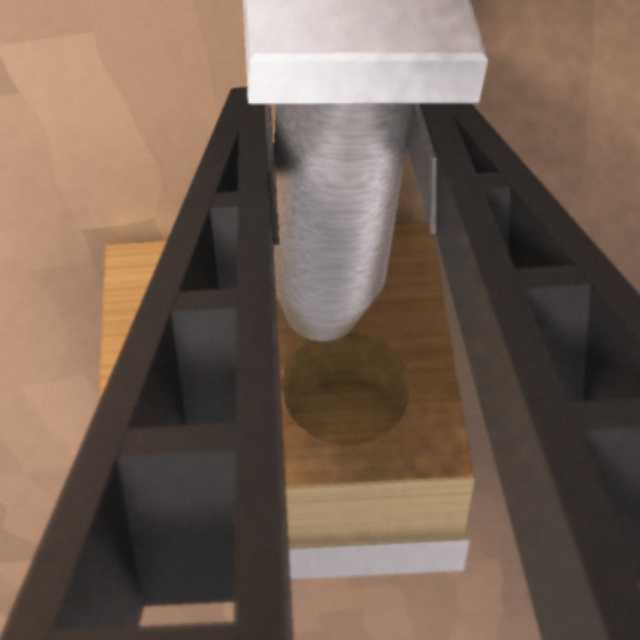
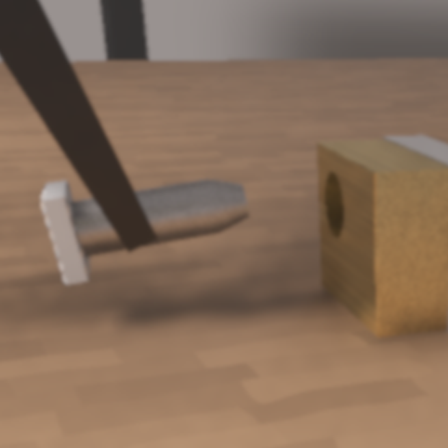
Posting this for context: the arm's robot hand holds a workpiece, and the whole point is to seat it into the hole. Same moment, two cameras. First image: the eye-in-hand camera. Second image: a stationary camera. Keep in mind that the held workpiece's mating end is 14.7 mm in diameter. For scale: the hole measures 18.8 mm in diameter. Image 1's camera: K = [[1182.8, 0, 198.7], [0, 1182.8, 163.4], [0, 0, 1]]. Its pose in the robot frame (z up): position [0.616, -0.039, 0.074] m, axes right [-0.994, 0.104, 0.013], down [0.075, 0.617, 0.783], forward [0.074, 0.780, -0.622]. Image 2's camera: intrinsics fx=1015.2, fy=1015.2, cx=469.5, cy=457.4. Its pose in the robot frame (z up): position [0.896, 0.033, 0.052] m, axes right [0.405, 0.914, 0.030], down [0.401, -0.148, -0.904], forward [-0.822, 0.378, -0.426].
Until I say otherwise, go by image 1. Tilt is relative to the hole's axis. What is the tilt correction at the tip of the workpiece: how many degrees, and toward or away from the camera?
8.4° away from the camera

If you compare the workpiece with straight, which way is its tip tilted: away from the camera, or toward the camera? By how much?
Toward the camera, 8.4 degrees
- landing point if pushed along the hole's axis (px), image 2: (337, 196)
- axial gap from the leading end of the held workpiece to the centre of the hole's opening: 26.2 mm
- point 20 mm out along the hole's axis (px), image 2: (265, 208)
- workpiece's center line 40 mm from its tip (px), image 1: (347, 71)
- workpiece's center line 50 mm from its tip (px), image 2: (57, 233)
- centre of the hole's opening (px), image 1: (345, 385)
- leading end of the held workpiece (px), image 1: (320, 313)
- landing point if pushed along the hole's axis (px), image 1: (325, 406)

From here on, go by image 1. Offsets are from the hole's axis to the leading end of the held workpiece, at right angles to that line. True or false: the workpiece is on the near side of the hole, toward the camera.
True

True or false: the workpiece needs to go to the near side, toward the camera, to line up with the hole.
False

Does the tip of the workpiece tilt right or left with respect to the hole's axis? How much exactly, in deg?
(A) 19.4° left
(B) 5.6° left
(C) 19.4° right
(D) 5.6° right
B

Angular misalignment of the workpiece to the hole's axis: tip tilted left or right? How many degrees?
left, 5.6°
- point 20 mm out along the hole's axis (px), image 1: (344, 315)
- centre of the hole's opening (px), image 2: (334, 204)
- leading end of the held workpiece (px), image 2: (245, 200)

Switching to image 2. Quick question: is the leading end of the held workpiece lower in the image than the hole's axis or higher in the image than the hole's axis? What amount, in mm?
higher, 2.4 mm
